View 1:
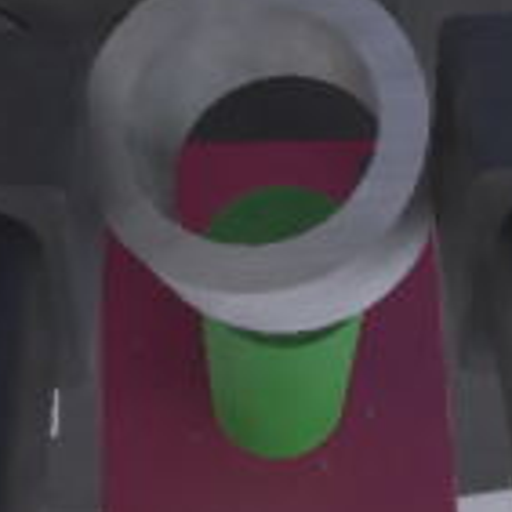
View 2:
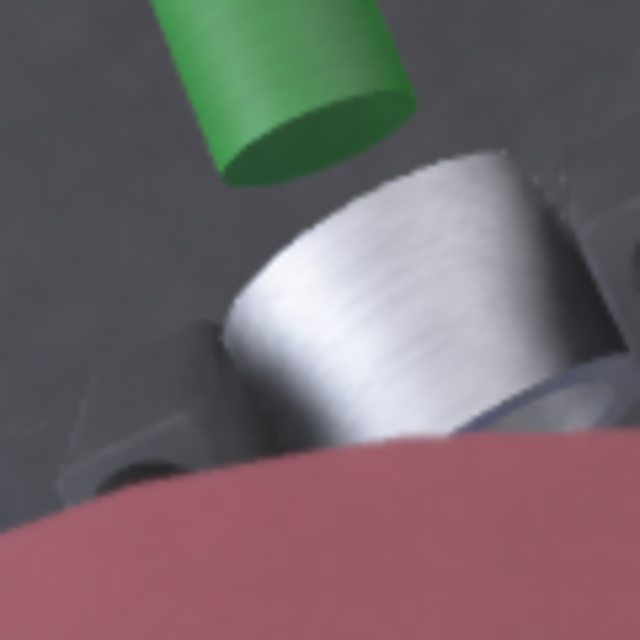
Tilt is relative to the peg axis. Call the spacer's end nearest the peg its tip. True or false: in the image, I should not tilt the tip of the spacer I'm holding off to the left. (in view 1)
False
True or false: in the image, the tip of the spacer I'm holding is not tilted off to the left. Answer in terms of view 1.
True
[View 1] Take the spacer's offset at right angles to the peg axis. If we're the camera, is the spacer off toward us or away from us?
away from us
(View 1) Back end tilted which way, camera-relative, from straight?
Toward the camera.
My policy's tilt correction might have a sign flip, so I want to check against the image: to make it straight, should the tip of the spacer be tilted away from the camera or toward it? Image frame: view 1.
The tip should be tilted toward the camera.
